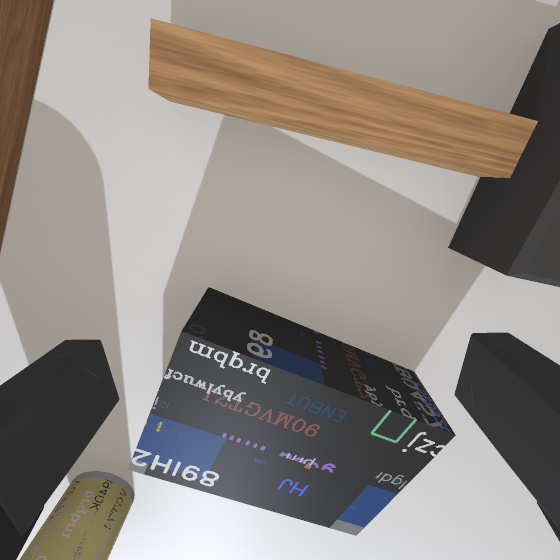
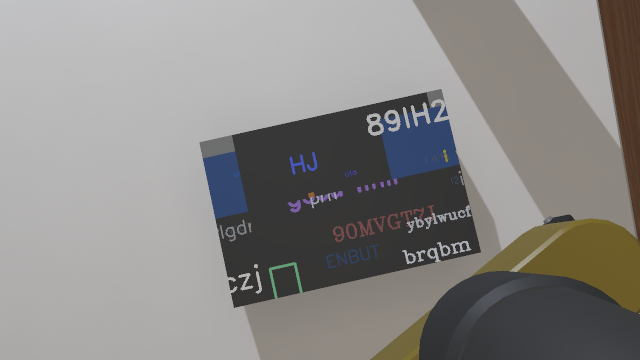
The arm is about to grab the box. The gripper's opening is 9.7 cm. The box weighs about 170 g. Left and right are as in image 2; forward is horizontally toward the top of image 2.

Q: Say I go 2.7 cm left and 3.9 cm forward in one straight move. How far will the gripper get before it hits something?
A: All the way
